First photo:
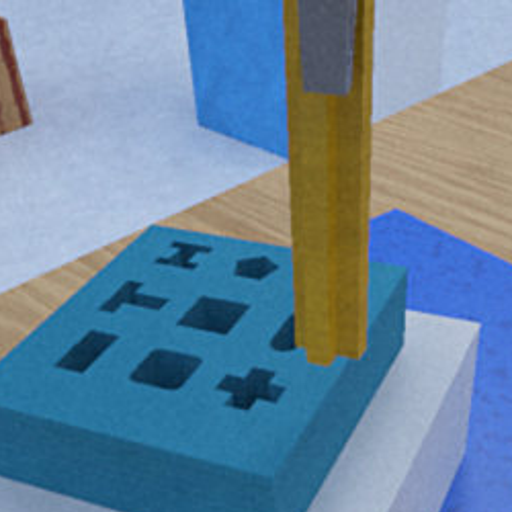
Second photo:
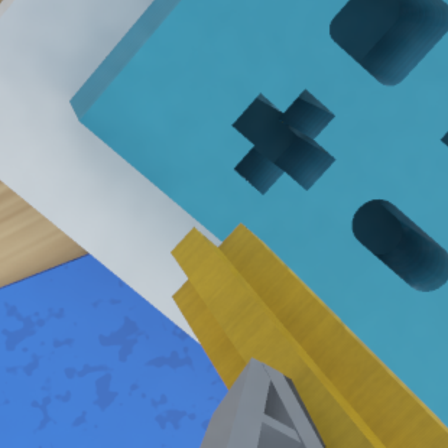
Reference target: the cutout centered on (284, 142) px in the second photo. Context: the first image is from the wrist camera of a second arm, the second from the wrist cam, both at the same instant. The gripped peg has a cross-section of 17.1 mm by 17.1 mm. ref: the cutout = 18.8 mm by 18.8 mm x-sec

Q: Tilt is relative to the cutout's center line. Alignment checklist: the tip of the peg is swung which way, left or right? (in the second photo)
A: left
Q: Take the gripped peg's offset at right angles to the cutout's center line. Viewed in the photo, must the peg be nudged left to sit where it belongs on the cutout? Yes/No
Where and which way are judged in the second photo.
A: No
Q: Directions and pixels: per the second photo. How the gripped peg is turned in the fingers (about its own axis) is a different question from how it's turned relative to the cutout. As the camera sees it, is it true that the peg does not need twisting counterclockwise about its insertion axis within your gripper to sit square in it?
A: No
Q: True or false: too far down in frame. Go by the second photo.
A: True
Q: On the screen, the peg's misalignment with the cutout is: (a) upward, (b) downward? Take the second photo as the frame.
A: (b) downward
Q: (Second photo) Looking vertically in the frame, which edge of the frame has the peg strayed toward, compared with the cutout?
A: The bottom edge
